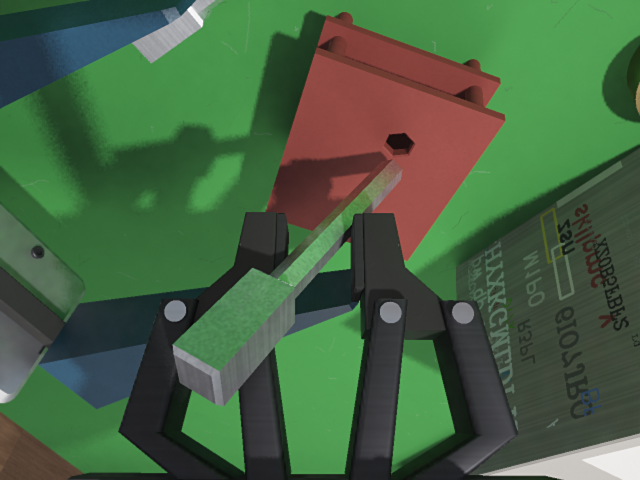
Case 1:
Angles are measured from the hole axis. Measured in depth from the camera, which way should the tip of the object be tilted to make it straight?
Toward the camera
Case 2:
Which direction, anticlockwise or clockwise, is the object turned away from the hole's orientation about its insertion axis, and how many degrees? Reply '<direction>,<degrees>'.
anticlockwise,17
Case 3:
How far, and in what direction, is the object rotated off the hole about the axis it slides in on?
17 degrees counterclockwise
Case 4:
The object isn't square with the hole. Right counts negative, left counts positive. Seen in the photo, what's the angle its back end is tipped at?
22°
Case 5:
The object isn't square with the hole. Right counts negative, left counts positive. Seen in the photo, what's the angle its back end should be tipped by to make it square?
-22°
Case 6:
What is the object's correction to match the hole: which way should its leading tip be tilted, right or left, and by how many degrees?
Left, 22 degrees
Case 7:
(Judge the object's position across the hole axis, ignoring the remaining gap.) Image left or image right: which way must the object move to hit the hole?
Image right
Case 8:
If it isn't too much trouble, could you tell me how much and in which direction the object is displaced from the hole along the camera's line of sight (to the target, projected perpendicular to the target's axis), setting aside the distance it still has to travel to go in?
3.4 mm away from the camera
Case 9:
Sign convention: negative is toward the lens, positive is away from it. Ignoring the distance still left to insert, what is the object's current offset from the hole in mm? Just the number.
3.4
